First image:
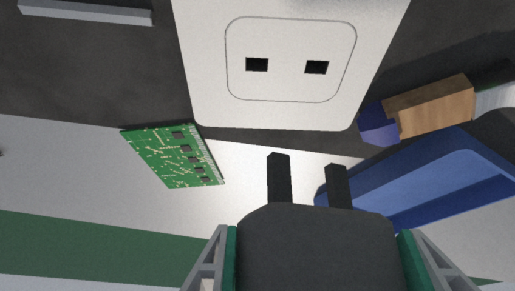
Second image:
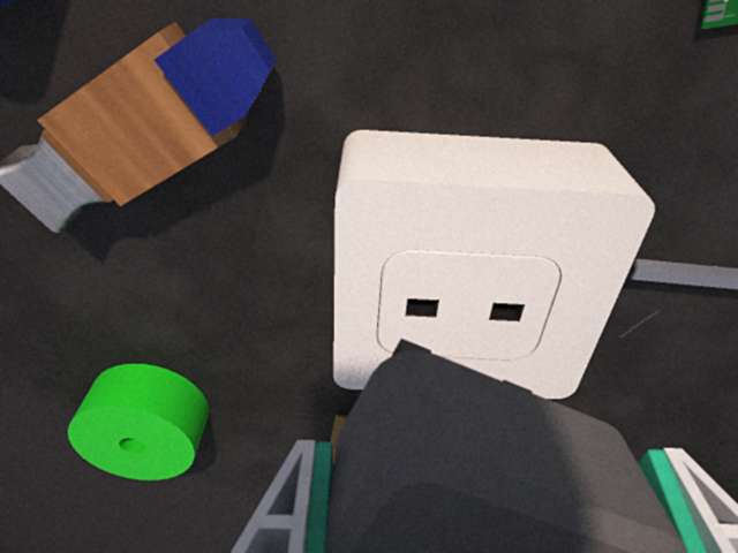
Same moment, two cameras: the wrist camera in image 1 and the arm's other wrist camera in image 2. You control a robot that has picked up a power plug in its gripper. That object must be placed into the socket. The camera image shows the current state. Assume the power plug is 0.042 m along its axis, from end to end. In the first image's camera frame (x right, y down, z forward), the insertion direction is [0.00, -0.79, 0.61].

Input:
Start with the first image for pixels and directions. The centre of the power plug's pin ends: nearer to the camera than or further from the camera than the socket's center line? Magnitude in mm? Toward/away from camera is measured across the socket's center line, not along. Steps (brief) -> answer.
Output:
The first image: leading end at (307, 160), socket at (286, 66)
The second image: leading end at (462, 370), socket at (464, 310)
Let g be the gap along the axis, d the offset away from the first image's camera, and s the offset to the right in the first image
s ≈ 3.3 mm
In the first image it looks 30.4 mm out along the axis: 0.59 g + 0.8 d - 0.02 s = 30.4
In the second image it looks 11.5 mm out along the axis: 0.66 g - 0.75 d - 0.04 s = 11.5
Solving: g = 33.1 mm, d = 13.6 mm
Final answer: Further, 13.6 mm
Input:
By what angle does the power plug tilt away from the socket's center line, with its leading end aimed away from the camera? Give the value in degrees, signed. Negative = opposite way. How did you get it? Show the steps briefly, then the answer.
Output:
If it were straight, the power plug would be seen about 56° from end-on
It's seen about 67° from end-on
Its tail end leans 67 - 56 = 11° further from the camera, so its leading end points nearer to the camera
Final answer: -11
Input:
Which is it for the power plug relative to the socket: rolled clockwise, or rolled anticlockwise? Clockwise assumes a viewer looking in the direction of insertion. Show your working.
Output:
Across its leading end, its midline runs from (268, 152) to (342, 166)
Matched to the socket, that would run from (264, 159) to (350, 160)
So it's rolled about 21° clockwise
Final answer: Clockwise
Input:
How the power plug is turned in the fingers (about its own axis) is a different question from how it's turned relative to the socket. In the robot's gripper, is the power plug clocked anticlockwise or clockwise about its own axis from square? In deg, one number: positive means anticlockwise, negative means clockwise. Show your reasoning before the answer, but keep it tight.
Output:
Across its leading end, its midline runs from (268, 152) to (342, 166)
Square in the fingers, that would run from (264, 159) to (350, 160)
So it's rolled about 23° clockwise
Final answer: -23
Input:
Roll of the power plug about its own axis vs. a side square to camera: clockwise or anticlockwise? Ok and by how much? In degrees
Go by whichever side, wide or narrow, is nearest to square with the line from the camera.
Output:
Clockwise, 36°
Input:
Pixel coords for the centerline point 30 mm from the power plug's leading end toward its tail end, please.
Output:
(317, 259)
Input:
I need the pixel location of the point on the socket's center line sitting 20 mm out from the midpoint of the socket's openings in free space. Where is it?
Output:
(290, 104)
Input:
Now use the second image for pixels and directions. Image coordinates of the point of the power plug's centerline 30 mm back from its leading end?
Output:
(490, 498)
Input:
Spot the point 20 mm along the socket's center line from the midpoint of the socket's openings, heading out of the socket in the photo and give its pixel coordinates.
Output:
(475, 366)
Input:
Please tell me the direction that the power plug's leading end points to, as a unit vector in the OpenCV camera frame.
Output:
[0.03, -0.46, 0.89]
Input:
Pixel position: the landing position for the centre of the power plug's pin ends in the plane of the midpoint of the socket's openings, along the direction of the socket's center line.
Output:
(446, 270)
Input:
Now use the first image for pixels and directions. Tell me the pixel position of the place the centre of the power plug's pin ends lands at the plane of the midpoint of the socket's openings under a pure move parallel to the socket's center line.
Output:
(298, 92)
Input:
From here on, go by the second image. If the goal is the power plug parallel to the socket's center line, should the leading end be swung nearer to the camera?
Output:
Yes
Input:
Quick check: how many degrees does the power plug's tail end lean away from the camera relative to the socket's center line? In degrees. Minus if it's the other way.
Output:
-10
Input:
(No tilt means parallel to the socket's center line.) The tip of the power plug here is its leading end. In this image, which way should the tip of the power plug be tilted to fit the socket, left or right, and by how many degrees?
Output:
Right, 2 degrees
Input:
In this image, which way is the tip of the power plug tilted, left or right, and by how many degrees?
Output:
Left, 2 degrees
